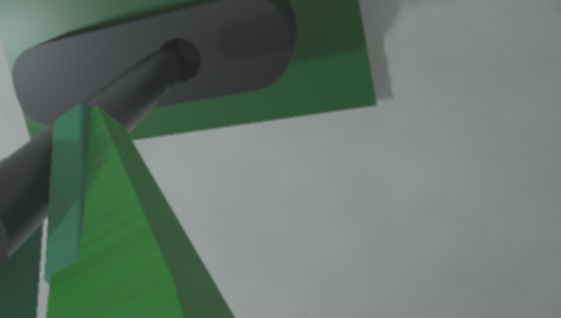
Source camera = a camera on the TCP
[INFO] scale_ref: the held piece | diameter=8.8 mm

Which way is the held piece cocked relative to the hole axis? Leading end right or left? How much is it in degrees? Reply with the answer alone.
0 degrees
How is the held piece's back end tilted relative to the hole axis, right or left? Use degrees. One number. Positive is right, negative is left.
0
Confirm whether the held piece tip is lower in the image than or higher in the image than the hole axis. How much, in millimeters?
Higher, 1.6 mm
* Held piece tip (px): (161, 69)
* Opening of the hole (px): (178, 60)
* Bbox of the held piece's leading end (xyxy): [142, 50, 181, 89]
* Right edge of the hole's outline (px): (201, 62)
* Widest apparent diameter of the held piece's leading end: 40 px
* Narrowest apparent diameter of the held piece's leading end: 38 px
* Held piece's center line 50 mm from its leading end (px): (74, 145)
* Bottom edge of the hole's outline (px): (177, 82)
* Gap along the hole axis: 17.7 mm
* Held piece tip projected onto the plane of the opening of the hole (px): (180, 54)
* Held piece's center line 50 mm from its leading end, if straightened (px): (74, 145)
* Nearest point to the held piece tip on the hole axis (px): (160, 76)
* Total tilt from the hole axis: 0 degrees
